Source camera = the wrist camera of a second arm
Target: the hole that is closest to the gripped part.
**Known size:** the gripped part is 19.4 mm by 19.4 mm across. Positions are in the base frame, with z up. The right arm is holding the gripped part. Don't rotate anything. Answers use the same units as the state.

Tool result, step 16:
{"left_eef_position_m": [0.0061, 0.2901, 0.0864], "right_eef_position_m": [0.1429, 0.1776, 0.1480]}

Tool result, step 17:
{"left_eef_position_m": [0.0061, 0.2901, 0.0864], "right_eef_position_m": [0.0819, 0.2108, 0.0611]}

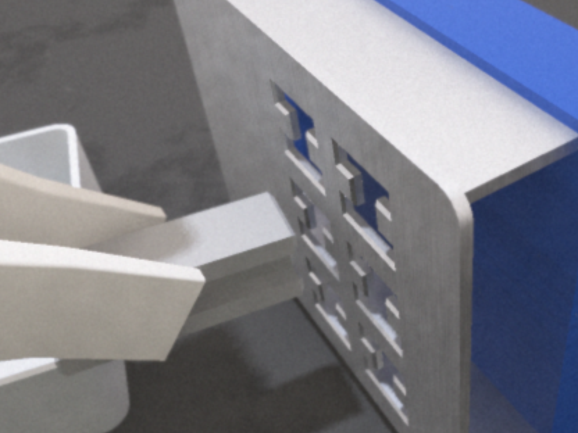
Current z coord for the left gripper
0.0864

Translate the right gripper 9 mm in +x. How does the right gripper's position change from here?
[0.0090, 0.0000, 0.0000]
